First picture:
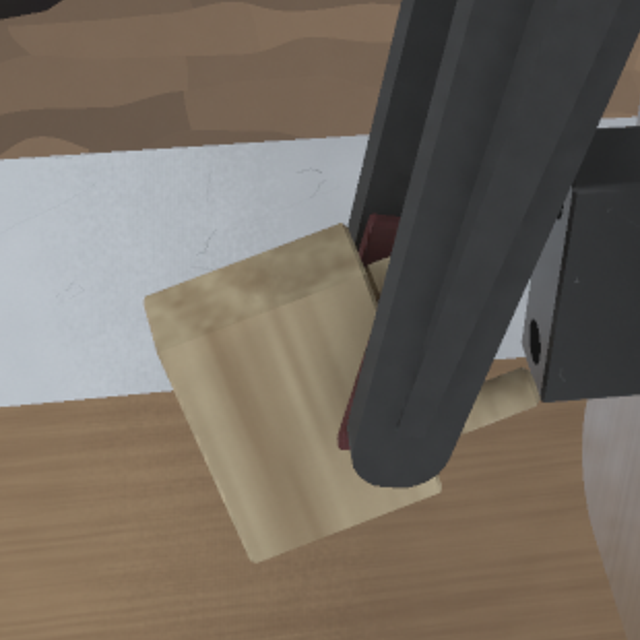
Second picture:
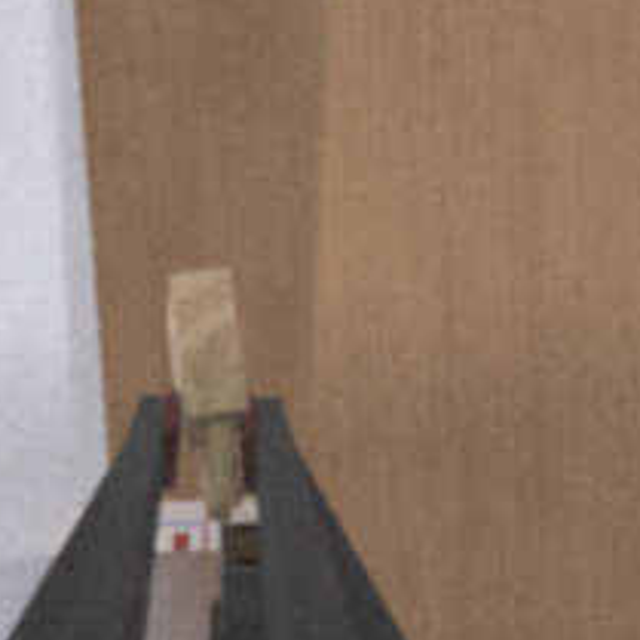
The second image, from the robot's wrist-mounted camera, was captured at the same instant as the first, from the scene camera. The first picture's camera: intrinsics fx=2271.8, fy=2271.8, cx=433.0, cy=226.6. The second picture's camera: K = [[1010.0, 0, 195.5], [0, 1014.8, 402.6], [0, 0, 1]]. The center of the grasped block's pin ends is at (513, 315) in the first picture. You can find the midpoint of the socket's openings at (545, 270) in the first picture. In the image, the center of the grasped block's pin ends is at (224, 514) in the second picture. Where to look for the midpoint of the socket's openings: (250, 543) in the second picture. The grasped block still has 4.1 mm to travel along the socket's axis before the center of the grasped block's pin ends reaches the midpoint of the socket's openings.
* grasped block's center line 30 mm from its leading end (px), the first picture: (243, 417)
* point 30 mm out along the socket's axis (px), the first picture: (262, 290)
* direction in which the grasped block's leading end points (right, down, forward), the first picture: [0.93, -0.35, 0.06]
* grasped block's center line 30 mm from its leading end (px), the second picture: (199, 331)
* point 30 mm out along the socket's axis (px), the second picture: (243, 350)
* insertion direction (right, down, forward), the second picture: [0.04, 0.99, 0.11]
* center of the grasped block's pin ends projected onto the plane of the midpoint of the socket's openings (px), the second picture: (225, 540)
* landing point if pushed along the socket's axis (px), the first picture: (551, 312)
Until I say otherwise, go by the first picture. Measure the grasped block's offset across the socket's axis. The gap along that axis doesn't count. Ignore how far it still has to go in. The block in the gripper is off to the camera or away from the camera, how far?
To the camera, 1 mm.
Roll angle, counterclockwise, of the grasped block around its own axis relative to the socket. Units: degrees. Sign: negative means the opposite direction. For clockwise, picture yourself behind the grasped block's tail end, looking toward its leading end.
5
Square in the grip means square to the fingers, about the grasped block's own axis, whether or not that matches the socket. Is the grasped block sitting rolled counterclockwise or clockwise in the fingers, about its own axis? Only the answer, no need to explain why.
counterclockwise
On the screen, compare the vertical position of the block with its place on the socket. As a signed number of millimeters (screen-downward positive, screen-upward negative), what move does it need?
-4 mm
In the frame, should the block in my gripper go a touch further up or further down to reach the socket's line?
up
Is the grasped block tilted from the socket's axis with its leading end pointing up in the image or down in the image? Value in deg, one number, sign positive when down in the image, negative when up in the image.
-17
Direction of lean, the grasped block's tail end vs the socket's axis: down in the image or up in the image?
down
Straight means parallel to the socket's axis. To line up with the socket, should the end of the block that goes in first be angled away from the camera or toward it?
away
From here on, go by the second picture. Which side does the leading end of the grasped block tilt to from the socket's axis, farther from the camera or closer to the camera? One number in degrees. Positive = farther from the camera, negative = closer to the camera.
-18
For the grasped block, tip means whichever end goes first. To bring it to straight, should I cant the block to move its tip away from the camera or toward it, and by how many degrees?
Tip away from the camera, 18°
